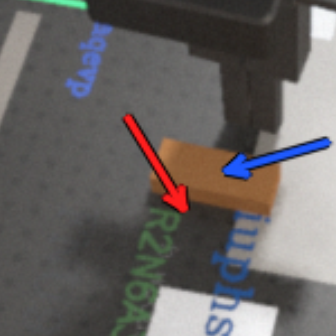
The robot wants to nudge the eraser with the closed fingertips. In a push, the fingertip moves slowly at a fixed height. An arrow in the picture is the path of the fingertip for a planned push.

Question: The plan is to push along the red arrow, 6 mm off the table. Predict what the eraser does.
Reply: It slides, and turns counterclockwise by about 45° (seen from above).
